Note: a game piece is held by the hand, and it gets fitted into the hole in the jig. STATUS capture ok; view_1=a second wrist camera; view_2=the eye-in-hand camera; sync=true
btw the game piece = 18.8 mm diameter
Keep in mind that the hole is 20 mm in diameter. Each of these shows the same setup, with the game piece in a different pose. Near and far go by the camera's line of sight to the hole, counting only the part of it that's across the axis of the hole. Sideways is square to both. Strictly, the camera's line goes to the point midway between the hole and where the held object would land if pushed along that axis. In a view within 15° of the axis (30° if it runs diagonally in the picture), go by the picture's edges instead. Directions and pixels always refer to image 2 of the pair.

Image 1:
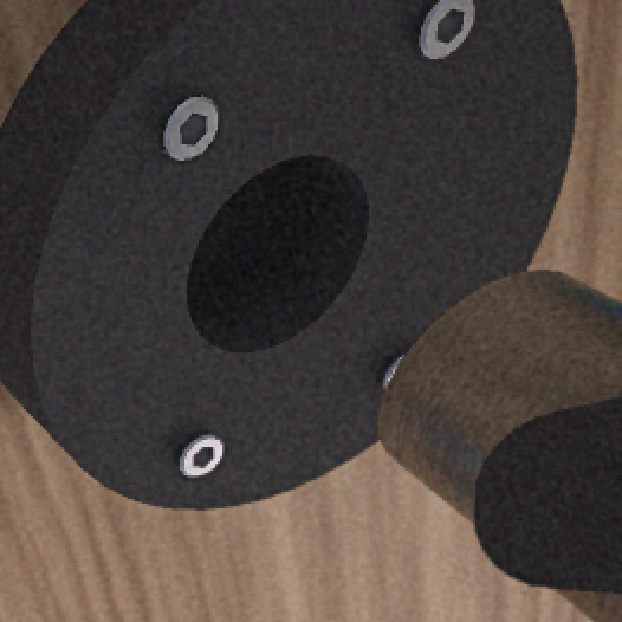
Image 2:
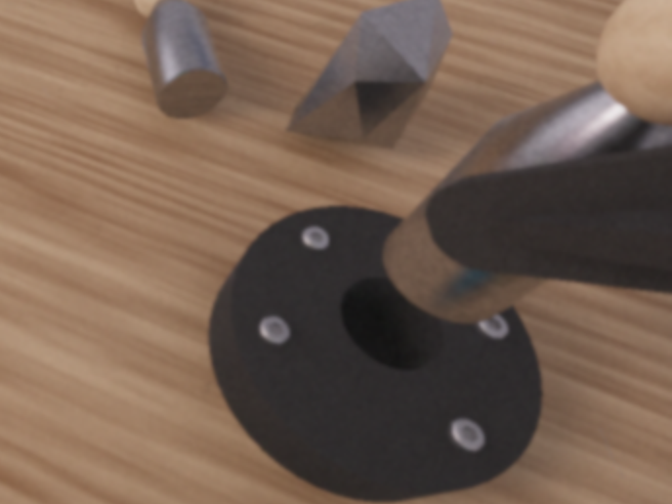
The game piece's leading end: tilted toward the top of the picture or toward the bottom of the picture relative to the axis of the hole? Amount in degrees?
down, 3°
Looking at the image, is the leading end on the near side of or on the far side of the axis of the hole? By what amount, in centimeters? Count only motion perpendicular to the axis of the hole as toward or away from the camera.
near side, 0.52 cm

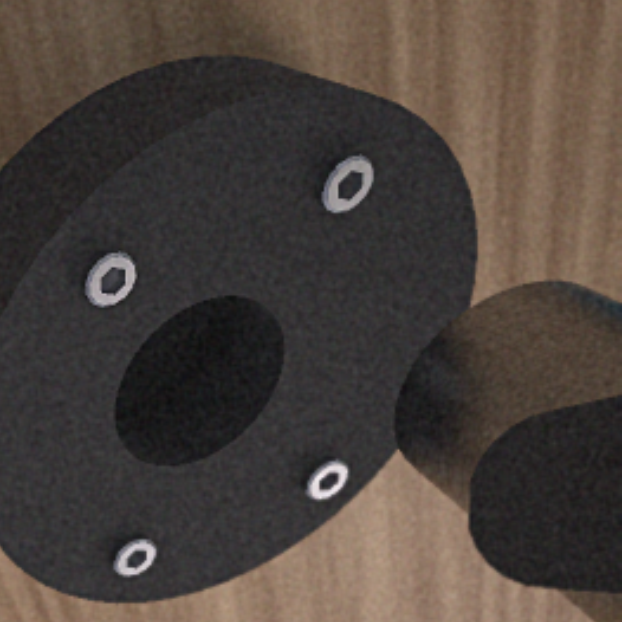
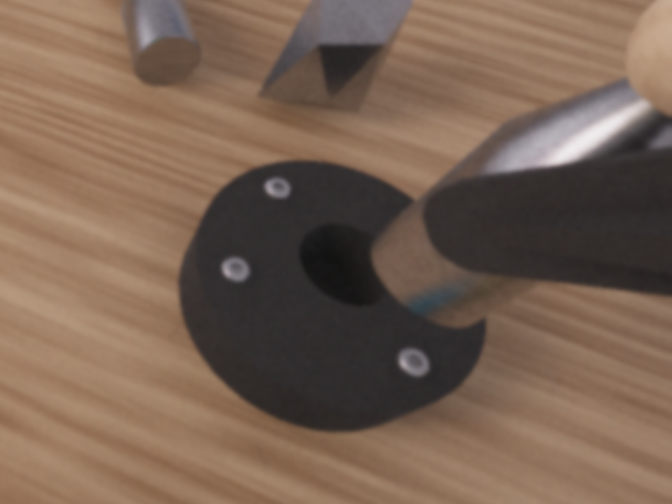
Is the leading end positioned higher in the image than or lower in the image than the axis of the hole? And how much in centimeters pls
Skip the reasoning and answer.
lower, 1.02 cm
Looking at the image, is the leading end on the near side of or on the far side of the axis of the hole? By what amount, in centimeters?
near side, 1.20 cm

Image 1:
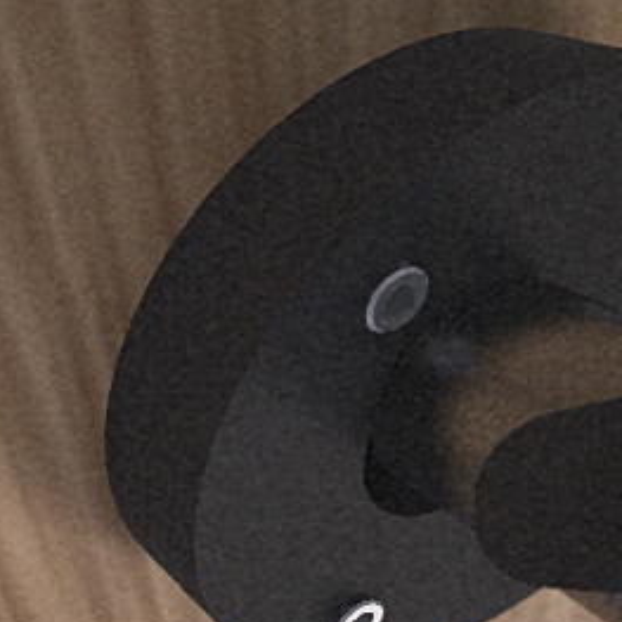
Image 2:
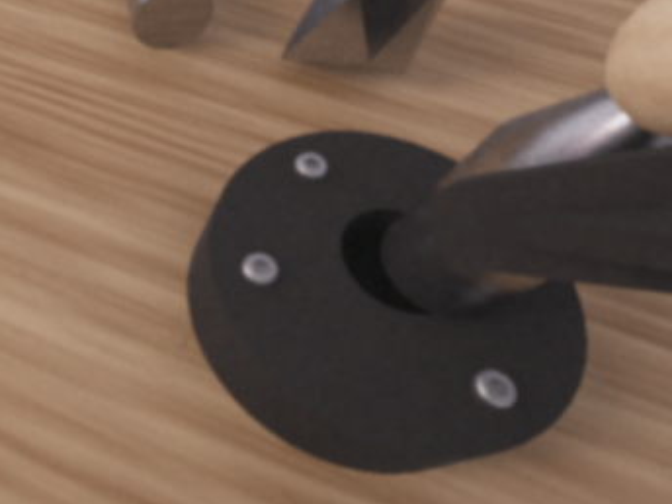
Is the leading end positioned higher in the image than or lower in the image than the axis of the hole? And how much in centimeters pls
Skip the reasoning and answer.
lower, 0.44 cm
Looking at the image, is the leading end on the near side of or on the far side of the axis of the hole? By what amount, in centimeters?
far side, 0.30 cm

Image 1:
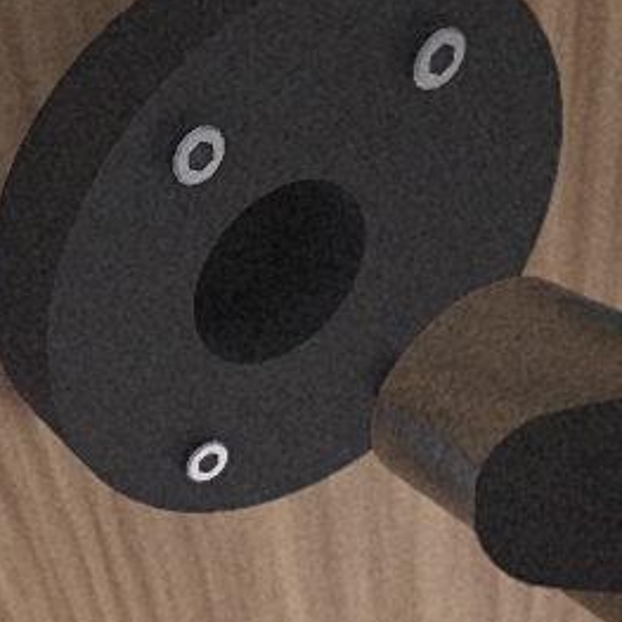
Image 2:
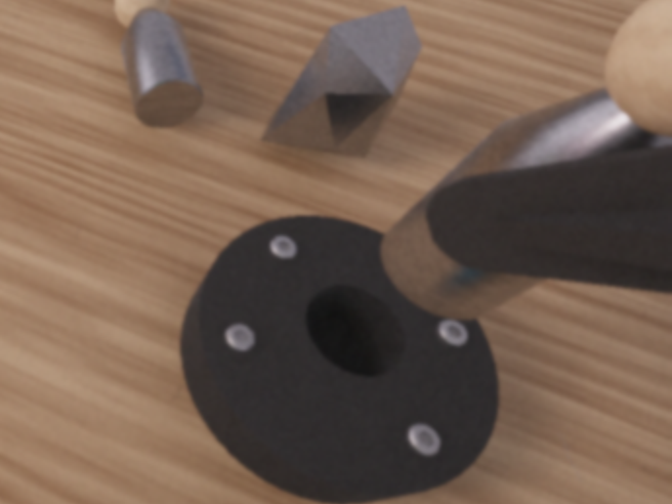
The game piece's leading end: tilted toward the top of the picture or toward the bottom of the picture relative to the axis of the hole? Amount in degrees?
0°
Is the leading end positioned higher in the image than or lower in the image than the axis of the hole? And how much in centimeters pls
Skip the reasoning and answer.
0.00 cm
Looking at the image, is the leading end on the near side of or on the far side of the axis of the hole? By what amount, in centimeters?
0.00 cm
